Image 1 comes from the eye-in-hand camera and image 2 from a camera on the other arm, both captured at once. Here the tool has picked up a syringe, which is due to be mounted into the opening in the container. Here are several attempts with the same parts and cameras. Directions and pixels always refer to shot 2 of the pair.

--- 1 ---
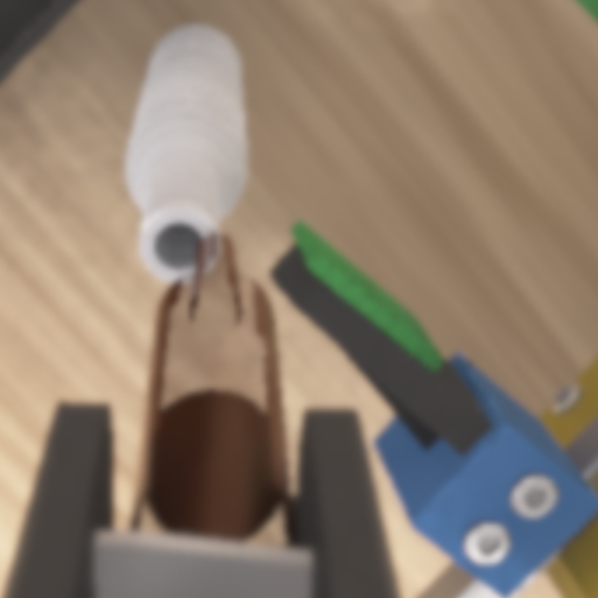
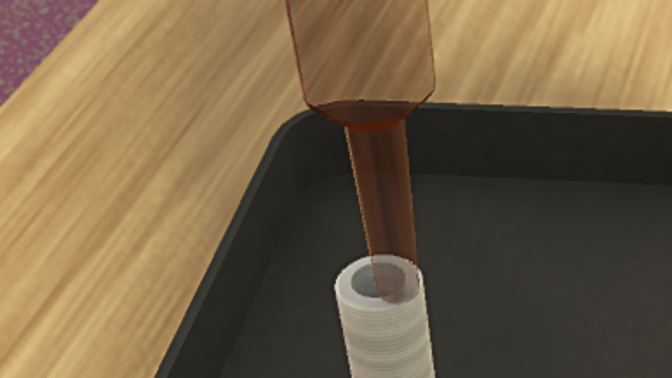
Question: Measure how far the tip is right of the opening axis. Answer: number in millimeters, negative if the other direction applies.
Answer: 1.8

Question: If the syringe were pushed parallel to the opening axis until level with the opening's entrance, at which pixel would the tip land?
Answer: (400,300)

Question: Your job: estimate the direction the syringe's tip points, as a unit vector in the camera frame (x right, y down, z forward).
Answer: [0.05, 0.69, 0.72]

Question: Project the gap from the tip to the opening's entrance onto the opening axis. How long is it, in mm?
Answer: 1.4 mm

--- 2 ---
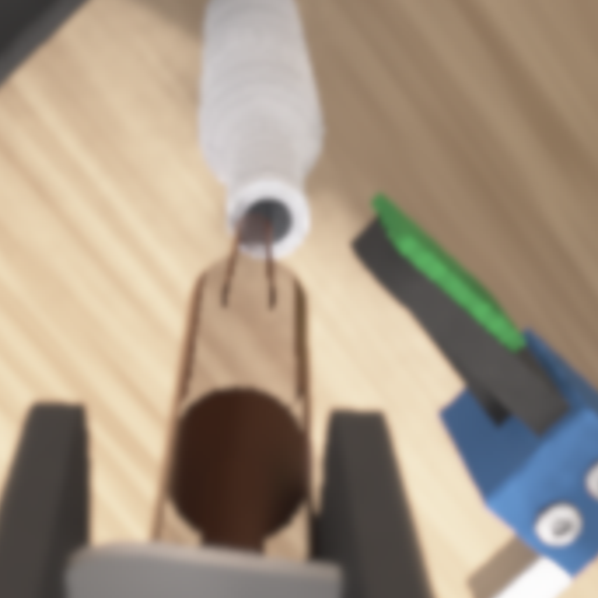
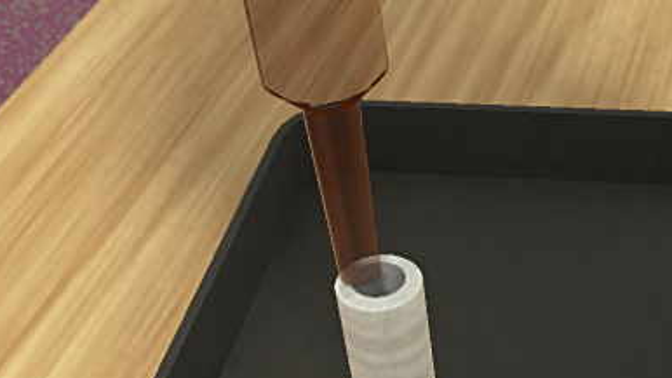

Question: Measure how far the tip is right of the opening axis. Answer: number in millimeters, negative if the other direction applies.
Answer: -1.7

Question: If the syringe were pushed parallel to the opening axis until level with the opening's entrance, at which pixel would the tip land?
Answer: (361,276)

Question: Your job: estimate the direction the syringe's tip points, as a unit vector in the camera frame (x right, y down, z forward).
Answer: [0.07, 0.72, 0.69]

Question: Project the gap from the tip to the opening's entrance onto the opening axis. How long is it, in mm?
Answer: 0.2 mm
